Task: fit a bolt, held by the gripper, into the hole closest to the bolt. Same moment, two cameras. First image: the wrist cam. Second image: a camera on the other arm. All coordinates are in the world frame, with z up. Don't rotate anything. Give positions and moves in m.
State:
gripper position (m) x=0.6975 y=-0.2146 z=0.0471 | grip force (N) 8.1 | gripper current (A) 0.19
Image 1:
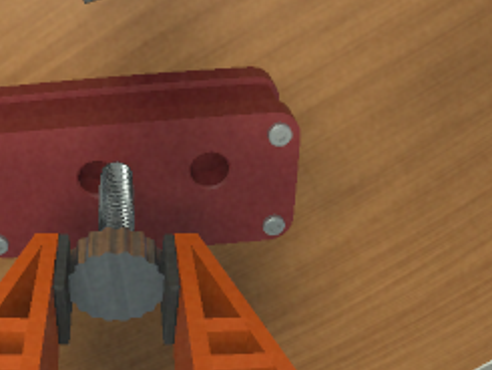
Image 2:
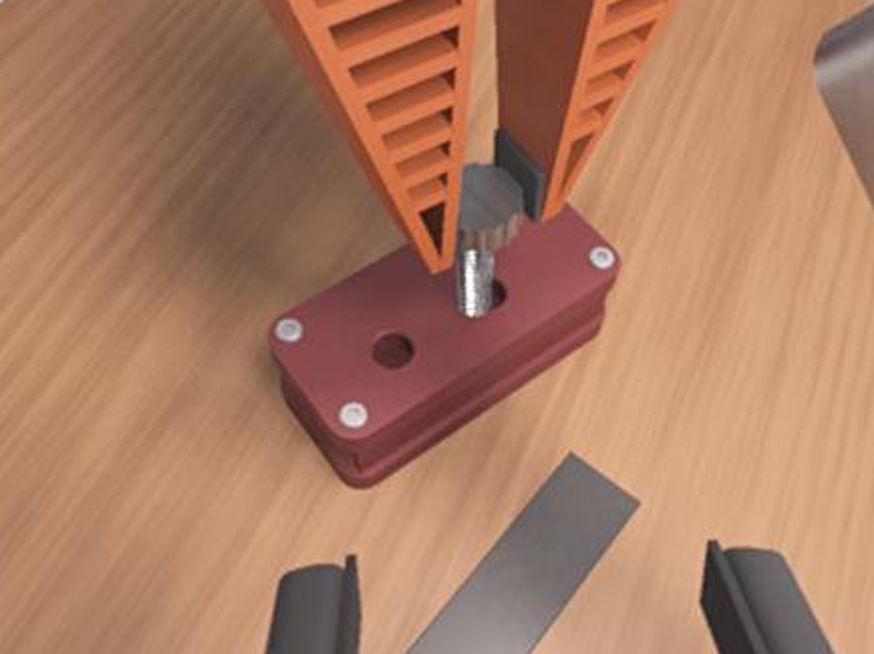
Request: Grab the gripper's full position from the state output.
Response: x=0.6975 y=-0.2146 z=0.0471
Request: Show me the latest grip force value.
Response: 8.1 N
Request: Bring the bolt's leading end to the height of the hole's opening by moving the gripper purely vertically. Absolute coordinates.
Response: x=0.6975 y=-0.2146 z=0.0468
